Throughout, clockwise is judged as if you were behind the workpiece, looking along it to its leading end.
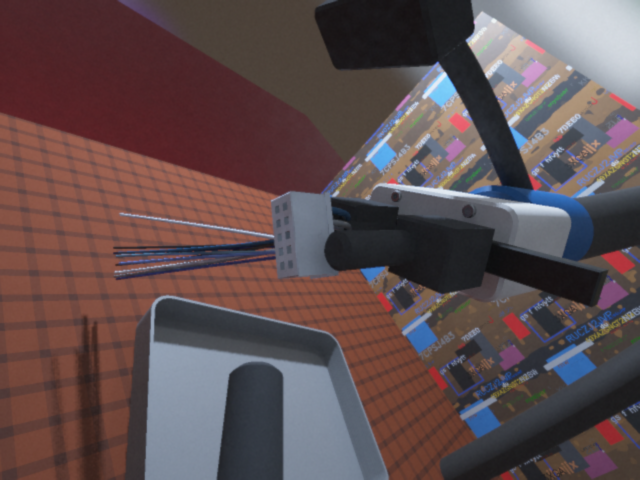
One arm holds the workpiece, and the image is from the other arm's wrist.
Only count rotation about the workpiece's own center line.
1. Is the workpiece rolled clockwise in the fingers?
Yes

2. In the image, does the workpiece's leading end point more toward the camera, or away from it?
Toward
